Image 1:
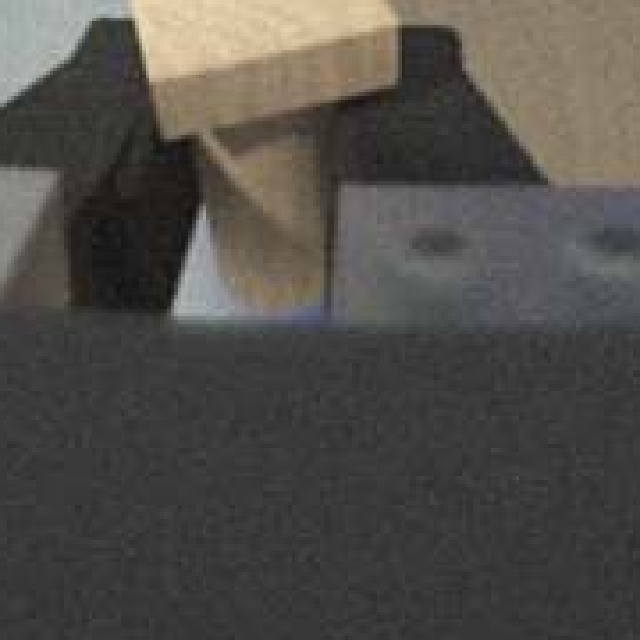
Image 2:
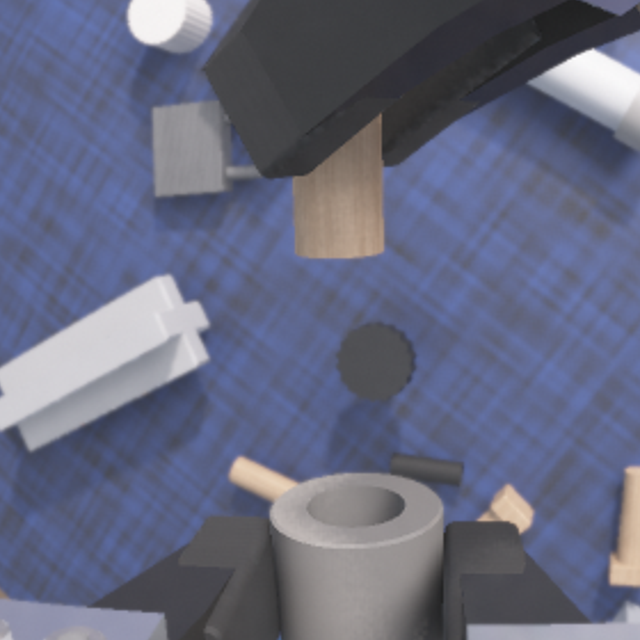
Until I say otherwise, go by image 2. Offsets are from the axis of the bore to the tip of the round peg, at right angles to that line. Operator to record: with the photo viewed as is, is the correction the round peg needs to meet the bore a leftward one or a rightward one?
Rightward
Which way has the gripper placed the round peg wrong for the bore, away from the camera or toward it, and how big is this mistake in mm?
Away from the camera, 16 mm.
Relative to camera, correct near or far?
Near
